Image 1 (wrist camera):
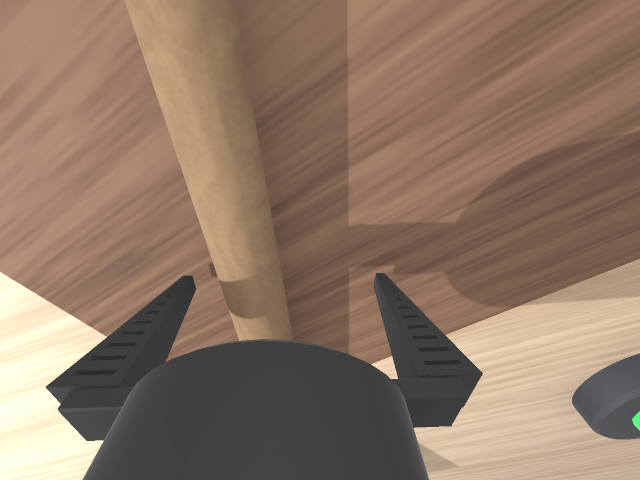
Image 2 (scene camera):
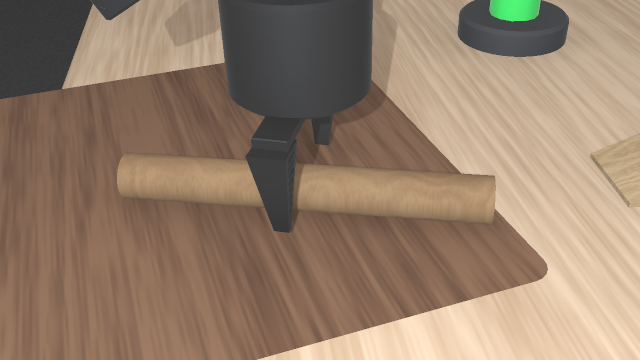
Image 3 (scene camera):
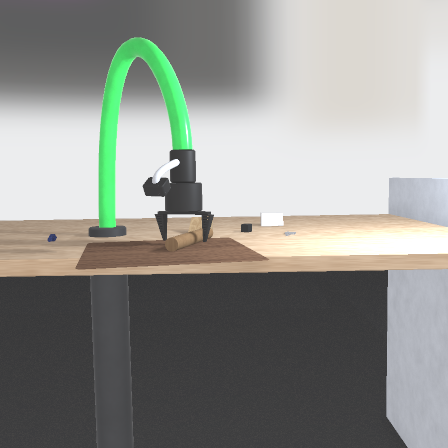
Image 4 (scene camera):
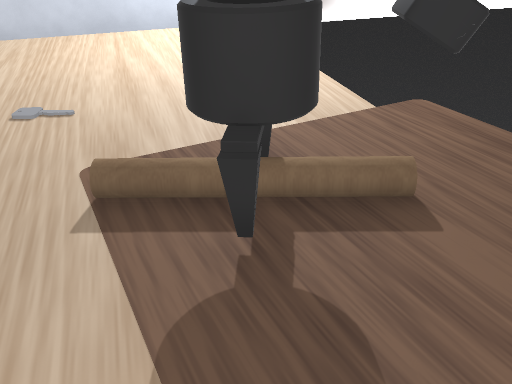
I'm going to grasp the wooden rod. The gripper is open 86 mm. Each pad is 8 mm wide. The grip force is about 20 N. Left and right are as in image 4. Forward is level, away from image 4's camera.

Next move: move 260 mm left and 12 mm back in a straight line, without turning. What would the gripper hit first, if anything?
The wedge
